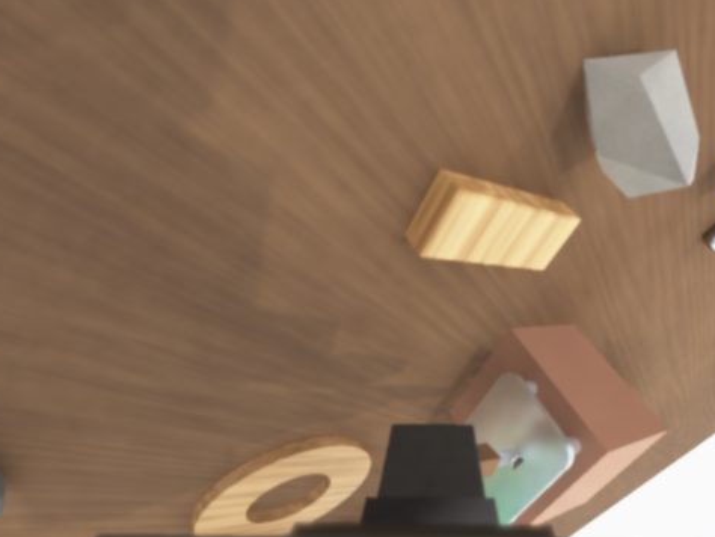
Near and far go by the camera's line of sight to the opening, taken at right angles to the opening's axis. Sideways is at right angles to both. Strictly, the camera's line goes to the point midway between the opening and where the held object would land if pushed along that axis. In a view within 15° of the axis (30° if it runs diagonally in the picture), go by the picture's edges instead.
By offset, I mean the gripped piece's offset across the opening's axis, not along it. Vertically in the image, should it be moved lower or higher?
Lower

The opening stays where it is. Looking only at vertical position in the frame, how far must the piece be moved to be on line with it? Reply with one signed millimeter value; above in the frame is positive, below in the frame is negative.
-2 mm

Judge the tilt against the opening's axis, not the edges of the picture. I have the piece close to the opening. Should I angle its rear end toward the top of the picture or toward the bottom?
Bottom

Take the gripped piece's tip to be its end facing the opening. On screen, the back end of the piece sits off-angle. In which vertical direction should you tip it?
Down

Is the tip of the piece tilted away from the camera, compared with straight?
Yes

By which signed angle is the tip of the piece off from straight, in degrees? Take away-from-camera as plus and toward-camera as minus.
+8.9°

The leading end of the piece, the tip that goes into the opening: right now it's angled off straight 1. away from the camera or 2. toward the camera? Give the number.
1
